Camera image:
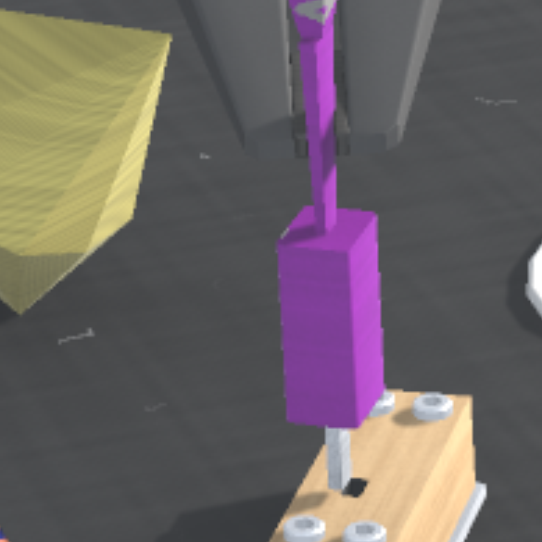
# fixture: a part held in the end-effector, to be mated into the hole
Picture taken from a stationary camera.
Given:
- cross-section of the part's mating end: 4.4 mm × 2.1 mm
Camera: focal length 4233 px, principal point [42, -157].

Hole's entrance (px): [354, 487]
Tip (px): [340, 483]
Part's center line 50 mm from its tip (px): [322, 151]
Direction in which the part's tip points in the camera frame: [0.07, 0.94, 0.33]
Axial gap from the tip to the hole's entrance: 2 mm
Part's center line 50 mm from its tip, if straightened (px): [318, 152]
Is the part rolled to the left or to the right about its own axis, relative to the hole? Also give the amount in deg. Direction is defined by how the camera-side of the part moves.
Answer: Hard to tell from this view: somewhere between 38.0° left and 3.0° right. I'd look again from closer, or from another side.
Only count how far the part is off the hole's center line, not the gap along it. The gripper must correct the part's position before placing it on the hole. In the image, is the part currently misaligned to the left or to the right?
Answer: To the left
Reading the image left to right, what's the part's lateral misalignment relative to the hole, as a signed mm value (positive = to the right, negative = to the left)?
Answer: -2 mm
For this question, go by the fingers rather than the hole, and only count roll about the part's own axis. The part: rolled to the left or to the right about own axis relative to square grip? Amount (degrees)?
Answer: Hard to tell from this view: somewhere between 31.0° left and 10.0° right. I'd look again from closer, or from another side.
